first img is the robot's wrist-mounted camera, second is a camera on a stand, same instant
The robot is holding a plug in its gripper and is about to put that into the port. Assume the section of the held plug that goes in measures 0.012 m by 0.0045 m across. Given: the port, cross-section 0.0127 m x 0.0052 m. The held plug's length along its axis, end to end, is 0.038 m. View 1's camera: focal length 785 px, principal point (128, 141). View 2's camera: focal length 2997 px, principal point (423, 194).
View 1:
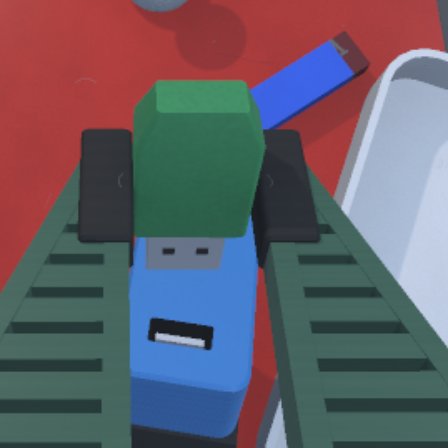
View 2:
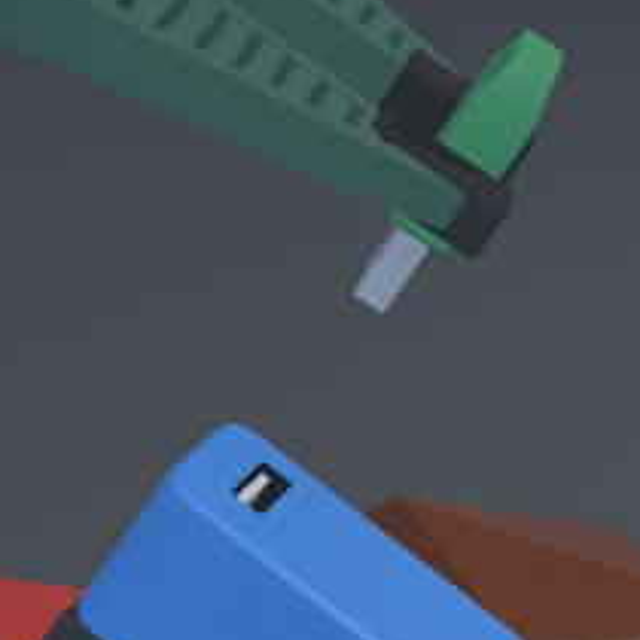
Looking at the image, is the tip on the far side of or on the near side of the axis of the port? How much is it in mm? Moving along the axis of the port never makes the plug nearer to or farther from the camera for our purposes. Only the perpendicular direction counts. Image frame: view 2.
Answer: 2 mm to the far side

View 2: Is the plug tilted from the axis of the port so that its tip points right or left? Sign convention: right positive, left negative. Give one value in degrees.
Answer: 0

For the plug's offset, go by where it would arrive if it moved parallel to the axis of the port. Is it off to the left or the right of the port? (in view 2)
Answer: left

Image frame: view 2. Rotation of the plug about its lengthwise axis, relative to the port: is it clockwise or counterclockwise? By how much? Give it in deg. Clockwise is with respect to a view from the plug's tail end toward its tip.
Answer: 10° counterclockwise
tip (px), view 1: (182, 258)
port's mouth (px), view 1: (180, 333)
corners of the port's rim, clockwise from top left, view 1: (150, 317), (214, 326), (211, 350), (146, 340)
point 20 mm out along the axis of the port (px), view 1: (188, 281)
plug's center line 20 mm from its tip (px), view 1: (191, 184)
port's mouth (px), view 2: (262, 487)
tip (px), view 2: (375, 288)
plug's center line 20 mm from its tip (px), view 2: (459, 168)
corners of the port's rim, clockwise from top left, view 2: (229, 491), (262, 460), (293, 484), (261, 516)
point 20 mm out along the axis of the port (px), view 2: (342, 374)
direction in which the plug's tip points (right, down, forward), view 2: [-0.54, 0.76, 0.36]
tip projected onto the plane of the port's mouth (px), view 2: (247, 469)
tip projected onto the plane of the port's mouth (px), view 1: (171, 346)

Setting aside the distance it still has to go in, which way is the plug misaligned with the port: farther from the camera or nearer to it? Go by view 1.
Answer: Nearer

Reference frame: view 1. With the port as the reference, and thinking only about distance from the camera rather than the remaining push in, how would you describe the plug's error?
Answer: Closer to the camera than the target

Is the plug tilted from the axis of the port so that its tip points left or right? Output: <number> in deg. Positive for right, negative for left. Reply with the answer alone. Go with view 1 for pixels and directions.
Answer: 0
